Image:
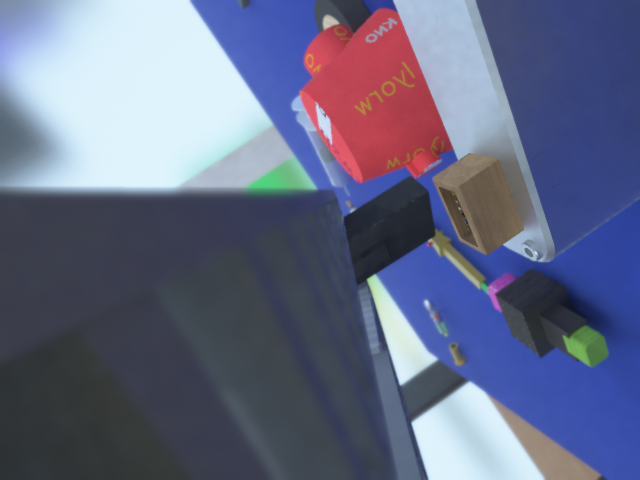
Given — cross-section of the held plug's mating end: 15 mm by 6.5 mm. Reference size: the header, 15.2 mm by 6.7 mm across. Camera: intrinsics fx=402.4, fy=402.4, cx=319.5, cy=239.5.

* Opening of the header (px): [458, 217]
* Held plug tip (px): [424, 206]
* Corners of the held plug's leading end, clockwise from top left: [410, 173], [429, 190], [436, 236], [419, 219]
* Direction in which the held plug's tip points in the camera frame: [0.85, -0.53, 0.06]
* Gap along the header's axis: 6.4 mm
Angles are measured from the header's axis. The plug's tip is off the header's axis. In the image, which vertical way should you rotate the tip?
Up
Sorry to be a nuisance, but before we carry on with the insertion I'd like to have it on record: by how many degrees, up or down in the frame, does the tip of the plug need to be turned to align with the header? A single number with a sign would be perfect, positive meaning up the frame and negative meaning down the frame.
+2°
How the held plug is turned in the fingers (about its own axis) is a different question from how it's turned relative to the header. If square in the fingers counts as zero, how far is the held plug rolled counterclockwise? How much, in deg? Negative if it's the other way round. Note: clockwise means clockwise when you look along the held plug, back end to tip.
-25
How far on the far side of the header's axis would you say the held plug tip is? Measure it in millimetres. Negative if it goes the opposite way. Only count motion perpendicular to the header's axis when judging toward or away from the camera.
-4.5
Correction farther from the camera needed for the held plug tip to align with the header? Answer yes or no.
Yes
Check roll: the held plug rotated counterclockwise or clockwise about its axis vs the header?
Clockwise
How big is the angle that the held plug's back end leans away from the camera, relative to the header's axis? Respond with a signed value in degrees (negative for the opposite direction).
-1
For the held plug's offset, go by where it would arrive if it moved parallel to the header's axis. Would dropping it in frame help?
Yes
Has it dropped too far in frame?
No
